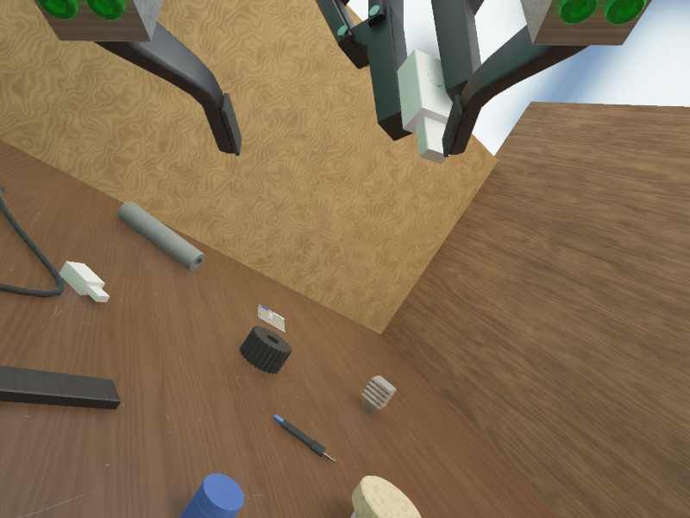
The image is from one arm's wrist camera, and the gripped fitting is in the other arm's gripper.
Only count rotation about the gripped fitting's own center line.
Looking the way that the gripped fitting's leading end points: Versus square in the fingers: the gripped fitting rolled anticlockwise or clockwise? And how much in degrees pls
Clockwise, 28°

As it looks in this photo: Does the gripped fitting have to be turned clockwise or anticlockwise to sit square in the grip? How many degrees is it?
Clockwise, 28°

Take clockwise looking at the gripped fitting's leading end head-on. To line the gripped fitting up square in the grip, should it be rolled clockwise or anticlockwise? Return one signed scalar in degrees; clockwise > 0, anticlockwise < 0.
28
